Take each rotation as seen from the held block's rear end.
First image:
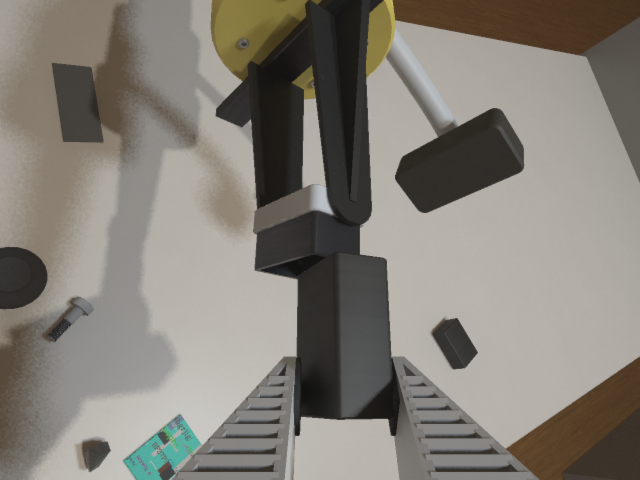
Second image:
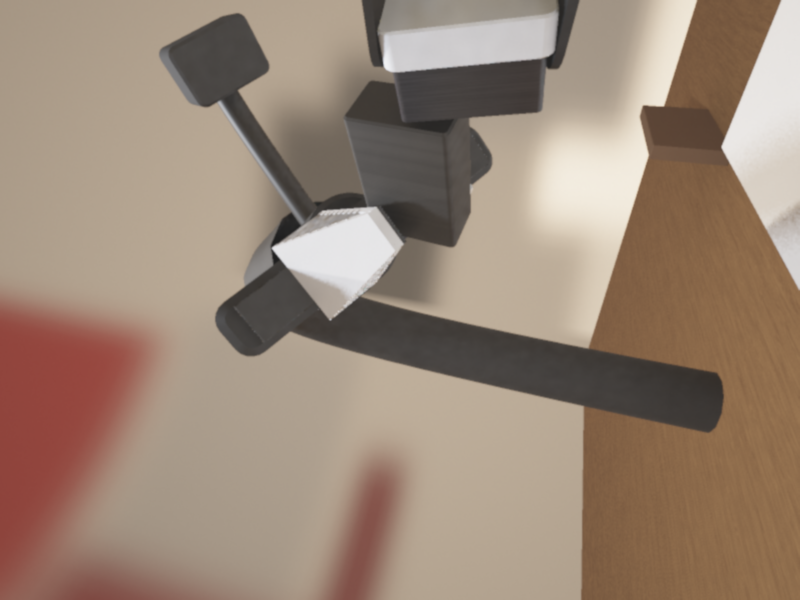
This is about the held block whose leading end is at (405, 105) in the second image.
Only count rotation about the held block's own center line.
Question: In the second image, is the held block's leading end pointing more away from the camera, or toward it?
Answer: Toward

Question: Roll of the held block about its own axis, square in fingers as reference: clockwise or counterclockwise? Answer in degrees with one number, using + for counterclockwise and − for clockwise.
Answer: -24.0

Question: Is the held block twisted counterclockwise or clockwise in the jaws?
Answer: Clockwise
